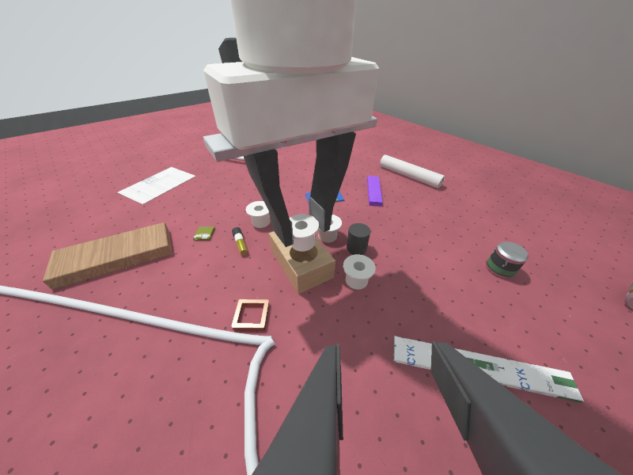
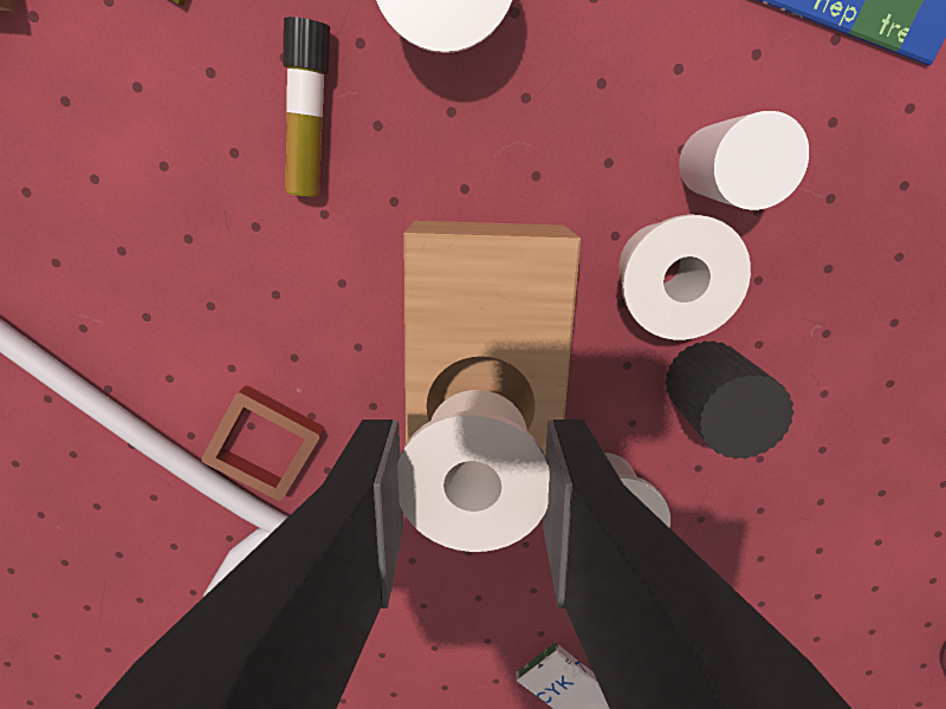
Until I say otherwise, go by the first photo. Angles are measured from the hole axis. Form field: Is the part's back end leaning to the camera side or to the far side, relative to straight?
The back end leans 1.7° to the camera side.

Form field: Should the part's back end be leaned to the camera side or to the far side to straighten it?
The back end should be leaned 1.7° to the far side.

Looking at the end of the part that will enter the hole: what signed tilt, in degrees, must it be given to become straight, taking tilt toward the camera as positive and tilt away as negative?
1.7°

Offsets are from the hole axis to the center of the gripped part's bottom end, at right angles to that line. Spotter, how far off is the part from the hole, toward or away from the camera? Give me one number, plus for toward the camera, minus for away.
+0.9 mm

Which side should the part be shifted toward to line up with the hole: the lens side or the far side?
the far side

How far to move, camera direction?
0.9 mm away from the camera.

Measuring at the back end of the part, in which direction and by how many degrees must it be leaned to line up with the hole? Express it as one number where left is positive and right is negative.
-2.7°

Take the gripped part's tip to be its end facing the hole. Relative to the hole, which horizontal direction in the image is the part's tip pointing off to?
Right
